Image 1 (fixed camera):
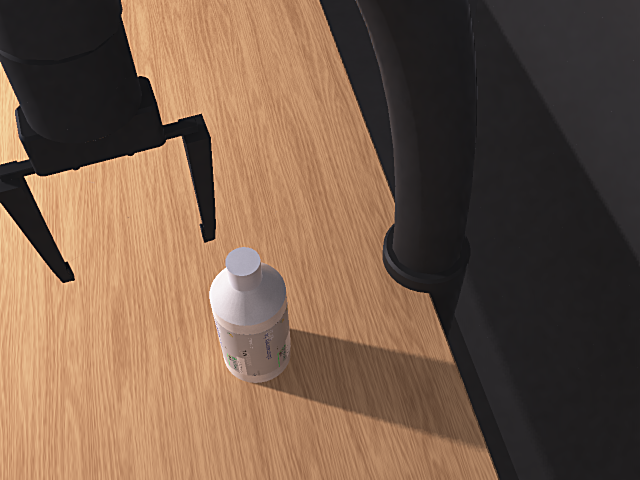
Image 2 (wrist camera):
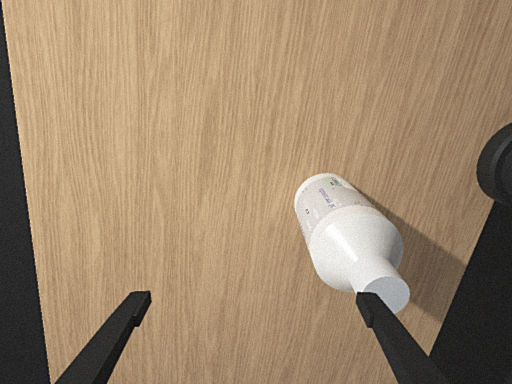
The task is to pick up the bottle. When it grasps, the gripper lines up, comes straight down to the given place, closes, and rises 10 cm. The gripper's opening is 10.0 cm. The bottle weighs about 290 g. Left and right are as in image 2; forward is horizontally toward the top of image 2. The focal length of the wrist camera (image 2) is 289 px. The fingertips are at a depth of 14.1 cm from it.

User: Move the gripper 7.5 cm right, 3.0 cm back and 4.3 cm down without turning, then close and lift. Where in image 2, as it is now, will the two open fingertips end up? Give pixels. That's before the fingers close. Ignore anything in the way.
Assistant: (292, 290) and (442, 291)

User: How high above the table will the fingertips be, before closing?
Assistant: 13.0 cm

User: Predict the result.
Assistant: It slips out as the fingers close.

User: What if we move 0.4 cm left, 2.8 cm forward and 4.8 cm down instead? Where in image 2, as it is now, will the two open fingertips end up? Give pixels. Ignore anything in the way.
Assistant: (166, 206) and (328, 207)

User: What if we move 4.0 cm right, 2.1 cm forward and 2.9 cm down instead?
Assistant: (236, 230) and (414, 231)
